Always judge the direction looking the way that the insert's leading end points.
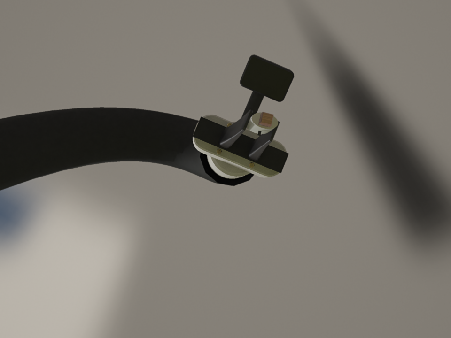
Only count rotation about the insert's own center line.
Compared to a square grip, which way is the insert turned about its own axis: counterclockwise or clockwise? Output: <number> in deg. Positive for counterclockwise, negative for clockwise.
-9
